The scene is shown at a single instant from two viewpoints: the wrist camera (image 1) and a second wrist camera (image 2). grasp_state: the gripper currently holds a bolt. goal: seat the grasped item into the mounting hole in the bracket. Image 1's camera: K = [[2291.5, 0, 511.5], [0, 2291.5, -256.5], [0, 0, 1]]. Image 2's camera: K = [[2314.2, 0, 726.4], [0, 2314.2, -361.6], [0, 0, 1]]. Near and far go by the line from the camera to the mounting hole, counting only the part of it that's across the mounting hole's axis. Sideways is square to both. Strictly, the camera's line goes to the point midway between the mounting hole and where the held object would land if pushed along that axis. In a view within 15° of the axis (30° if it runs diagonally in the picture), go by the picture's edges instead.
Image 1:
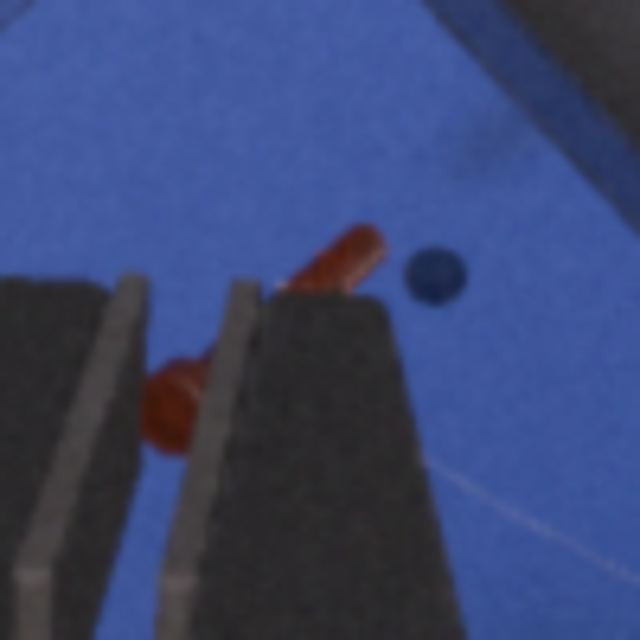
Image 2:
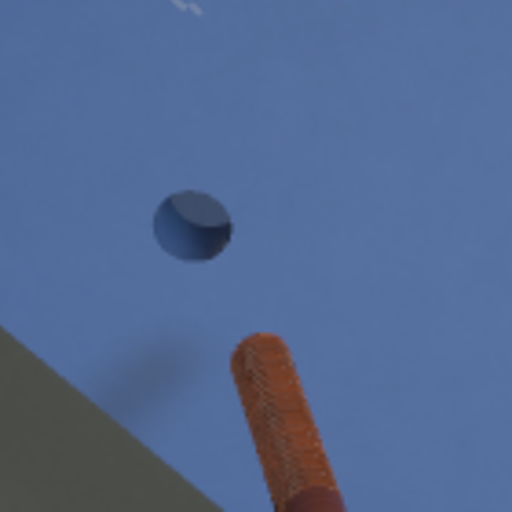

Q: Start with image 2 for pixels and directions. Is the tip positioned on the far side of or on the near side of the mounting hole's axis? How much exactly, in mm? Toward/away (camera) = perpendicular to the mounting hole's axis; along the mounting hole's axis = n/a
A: 2.2 mm to the far side
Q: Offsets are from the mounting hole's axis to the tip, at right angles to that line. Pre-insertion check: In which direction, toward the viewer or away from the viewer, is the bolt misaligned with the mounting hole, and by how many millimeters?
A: Away from the viewer, 2.2 mm
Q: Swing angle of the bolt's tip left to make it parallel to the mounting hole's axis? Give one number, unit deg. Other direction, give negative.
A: -20
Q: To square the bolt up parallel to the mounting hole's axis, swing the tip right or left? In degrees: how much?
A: 20° right
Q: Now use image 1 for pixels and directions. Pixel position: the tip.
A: [366, 245]
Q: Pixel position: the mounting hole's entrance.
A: [435, 276]
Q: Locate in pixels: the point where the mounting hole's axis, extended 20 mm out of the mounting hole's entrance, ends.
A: [428, 430]
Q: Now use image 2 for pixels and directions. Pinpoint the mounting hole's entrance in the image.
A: [192, 226]
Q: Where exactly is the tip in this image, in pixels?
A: [259, 357]
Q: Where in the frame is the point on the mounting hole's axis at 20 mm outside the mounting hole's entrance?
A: [88, 457]
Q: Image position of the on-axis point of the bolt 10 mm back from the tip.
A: [297, 472]
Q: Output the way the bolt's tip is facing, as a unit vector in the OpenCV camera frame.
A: [-0.36, -0.24, 0.90]
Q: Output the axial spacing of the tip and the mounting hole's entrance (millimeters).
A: 5.4
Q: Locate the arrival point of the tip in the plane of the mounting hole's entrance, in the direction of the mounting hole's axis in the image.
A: [279, 299]
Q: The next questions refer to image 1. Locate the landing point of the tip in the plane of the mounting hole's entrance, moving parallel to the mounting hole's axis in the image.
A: [370, 210]
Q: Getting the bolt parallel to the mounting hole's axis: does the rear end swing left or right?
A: Right
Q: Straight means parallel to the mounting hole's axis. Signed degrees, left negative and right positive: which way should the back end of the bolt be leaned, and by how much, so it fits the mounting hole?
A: +21°
